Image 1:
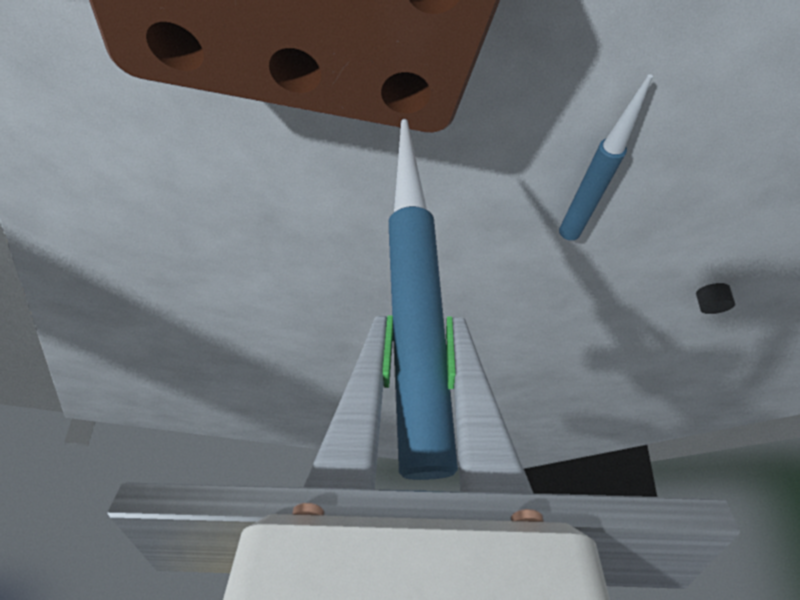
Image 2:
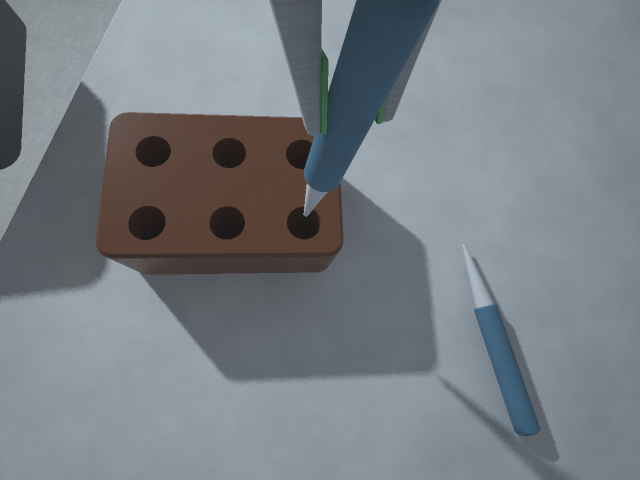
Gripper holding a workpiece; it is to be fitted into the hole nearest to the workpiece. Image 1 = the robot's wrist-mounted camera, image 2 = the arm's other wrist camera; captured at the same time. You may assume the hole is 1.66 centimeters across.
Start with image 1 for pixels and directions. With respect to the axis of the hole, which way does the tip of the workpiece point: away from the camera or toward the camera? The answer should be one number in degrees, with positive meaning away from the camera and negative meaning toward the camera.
1
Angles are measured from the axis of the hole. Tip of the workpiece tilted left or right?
Left
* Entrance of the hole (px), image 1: (405, 93)
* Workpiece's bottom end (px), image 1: (404, 121)
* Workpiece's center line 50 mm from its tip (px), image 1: (413, 251)
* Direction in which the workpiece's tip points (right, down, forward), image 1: [-0.05, -0.88, 0.46]
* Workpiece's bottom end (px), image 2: (305, 214)
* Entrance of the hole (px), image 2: (303, 222)
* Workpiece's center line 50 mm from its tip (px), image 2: (328, 160)
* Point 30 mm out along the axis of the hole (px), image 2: (309, 200)
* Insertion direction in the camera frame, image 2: [-0.10, 0.25, 0.96]
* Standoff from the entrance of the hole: 13.0 mm
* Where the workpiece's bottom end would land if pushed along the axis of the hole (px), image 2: (303, 223)
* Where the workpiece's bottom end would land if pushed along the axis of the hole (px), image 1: (405, 93)
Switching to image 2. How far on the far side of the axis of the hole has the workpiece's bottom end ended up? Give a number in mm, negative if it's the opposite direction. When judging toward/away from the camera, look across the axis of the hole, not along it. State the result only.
-0.1
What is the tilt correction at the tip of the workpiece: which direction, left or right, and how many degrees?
Right, 4°
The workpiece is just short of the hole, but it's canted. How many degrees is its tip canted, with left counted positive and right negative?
+4°
